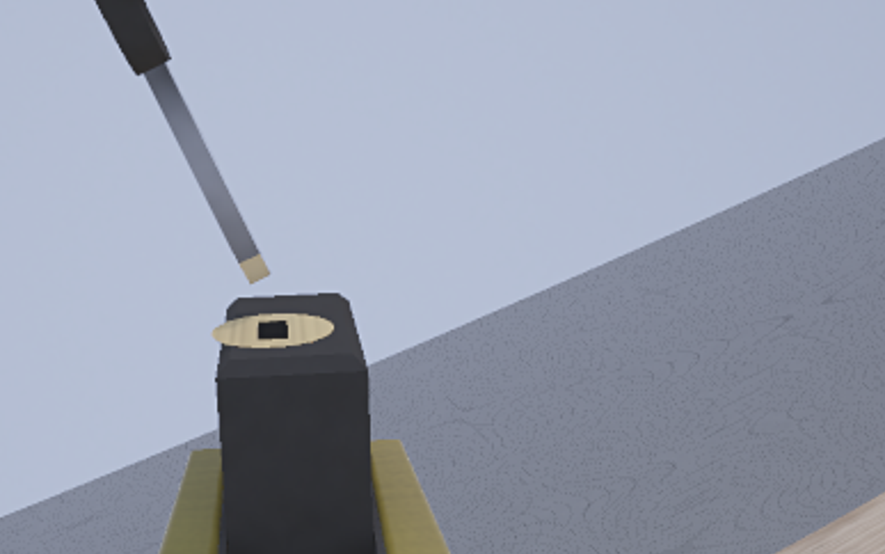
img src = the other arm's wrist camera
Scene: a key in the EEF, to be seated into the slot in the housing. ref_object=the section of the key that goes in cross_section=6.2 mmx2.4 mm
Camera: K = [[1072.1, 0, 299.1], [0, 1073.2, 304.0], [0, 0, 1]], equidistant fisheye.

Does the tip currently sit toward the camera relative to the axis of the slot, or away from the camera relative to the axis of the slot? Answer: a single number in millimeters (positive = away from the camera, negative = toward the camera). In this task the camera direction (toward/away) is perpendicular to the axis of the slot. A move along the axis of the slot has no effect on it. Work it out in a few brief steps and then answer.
Tip at (260, 277), slot at (272, 330)
Gap along the axis ≈ 3.7 mm
Pushed straight in, it lands at (262, 311)
Its miss has a component of 19.1 px away from the camera
Scale that way ≈ 2.53 px/mm
Offset = 19.1 / 2.53 = 7.5 mm
Answer: 7.5
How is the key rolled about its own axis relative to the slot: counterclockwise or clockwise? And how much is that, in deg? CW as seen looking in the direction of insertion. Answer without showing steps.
counterclockwise, 4 degrees
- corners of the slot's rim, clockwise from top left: (258, 322), (287, 320), (288, 339), (257, 340)
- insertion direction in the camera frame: [0.05, 0.97, 0.25]
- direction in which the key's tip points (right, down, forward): [0.43, 0.87, 0.26]
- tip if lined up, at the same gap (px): (270, 294)
